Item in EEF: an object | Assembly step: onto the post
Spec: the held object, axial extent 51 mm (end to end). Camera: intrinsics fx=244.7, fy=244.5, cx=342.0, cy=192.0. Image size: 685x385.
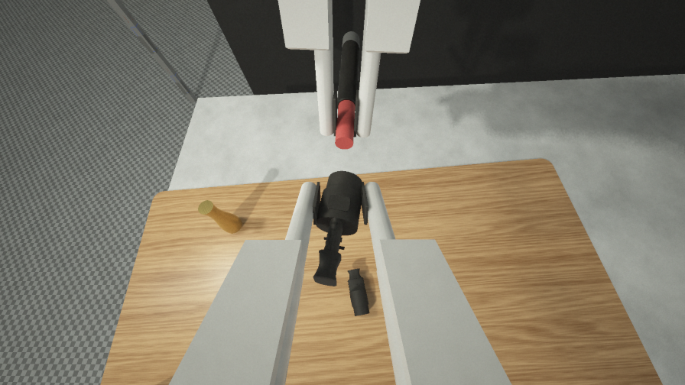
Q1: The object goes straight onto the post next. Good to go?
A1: No. Swing the object's tail end 7 degrees right, pivoting on its leading end. Shift the object 2 mm left and 2 mm to the near side. Then guide it straight on.
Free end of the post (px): (344, 143)
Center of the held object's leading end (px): (345, 180)
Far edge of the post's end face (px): (343, 149)
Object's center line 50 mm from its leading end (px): (325, 278)
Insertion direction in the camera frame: [0.06, -0.87, 0.50]
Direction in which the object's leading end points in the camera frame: [0.17, -0.84, 0.51]
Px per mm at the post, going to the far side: 1.2
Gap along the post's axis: 24 mm
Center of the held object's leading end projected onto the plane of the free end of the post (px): (347, 145)
